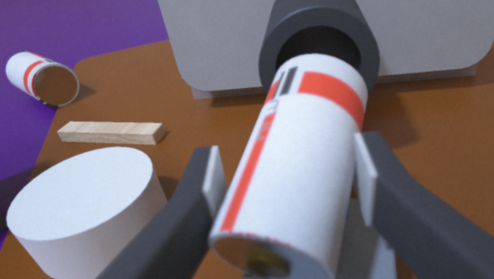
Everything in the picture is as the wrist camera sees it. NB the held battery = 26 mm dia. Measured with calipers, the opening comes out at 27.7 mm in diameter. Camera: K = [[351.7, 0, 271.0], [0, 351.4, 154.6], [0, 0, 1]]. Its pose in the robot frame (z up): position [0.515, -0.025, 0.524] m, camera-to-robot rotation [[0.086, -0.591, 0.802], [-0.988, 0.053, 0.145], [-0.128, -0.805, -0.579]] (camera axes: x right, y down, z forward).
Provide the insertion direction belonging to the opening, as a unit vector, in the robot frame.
[1.00, 0.01, 0.00]
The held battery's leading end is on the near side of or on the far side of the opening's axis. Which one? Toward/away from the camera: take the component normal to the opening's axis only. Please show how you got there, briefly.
Tip at [319, 92], opening at [318, 69]
Gap along the axis ≈ 18.2 mm
Pushed straight in, it lands at [317, 66]
Its miss has a component of 2.8 px to the near side
Scale that way ≈ 2.96 px/mm
Offset = 2.8 / 2.96 = 0.9 mm
So: Near side
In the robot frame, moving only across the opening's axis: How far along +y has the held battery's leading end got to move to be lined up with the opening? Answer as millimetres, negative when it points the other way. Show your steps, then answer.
Move right ≈ 0.1 mm, along [0.01, -1.00, 0.03]
Move to the far side ≈ 0.9 mm, along [0.00, -0.03, -1.00]
y: 0.1 × -1.0 + 0.9 × -0.03 = -0.1 mm
So: -0.1
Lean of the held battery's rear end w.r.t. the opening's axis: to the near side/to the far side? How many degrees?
16° to the far side
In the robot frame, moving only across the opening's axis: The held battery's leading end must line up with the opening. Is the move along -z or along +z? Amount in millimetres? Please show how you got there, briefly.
Move right ≈ 0.1 mm, along [0.01, -1.00, 0.03]
Move to the far side ≈ 0.9 mm, along [0.00, -0.03, -1.00]
z: 0.1 × 0.03 + 0.9 × -1.0 = -0.9 mm
So: 0.9 mm -z
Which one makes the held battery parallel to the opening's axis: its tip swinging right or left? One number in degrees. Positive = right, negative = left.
-15
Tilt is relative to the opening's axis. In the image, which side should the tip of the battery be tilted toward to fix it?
Left
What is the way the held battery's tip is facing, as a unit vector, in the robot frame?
[0.93, -0.23, 0.27]
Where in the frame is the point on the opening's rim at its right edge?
[362, 64]
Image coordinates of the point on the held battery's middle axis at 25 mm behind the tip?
[298, 163]
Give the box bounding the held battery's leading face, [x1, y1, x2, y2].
[274, 53, 367, 124]
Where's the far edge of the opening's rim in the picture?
[321, 107]
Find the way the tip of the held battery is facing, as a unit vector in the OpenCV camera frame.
[0.28, -0.78, 0.56]
